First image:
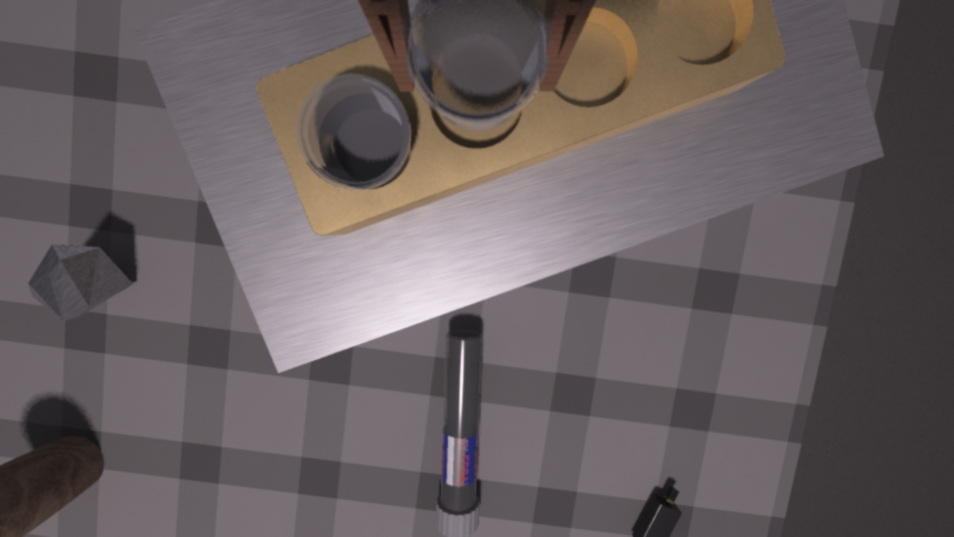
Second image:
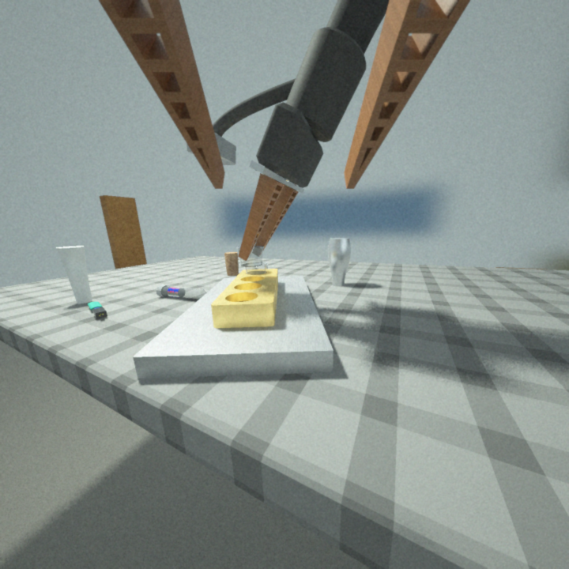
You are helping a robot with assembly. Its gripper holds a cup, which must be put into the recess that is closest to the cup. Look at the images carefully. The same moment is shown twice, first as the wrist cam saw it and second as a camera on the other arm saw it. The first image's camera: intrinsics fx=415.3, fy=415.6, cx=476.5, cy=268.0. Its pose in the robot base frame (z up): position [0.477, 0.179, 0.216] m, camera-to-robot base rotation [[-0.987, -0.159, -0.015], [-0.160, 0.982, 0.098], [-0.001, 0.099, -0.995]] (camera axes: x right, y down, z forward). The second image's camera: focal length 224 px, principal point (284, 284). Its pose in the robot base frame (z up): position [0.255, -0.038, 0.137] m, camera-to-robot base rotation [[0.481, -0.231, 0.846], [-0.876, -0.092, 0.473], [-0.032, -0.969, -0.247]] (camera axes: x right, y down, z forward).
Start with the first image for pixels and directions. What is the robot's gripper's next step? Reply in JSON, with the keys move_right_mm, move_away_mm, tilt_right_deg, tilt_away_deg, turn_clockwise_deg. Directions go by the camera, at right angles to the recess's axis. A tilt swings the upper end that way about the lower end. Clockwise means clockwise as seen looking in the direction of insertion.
{"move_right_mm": -0.2, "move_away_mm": 0.1, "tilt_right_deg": 0, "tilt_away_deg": 0, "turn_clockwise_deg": 0}
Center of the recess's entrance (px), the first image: (476, 100)
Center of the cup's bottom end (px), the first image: (477, 81)
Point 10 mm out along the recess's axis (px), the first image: (476, 90)
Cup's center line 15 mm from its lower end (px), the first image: (477, 61)
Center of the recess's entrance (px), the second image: (252, 278)
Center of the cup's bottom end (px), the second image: (251, 265)
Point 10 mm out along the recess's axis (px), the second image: (252, 271)
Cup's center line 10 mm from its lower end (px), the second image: (251, 257)
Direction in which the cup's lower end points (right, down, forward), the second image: [0.03, 0.97, 0.25]
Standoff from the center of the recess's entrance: 18 mm
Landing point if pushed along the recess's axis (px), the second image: (252, 278)
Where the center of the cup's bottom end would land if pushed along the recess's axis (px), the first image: (477, 100)
